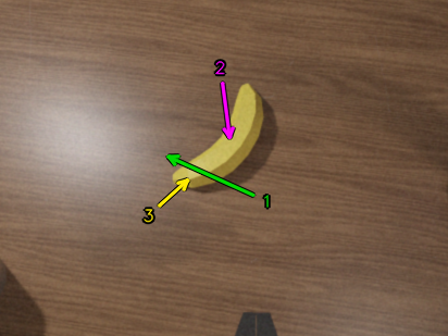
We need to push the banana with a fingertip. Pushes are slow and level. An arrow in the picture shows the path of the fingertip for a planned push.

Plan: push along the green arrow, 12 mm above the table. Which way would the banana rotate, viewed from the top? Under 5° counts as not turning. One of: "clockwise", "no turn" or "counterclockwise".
clockwise
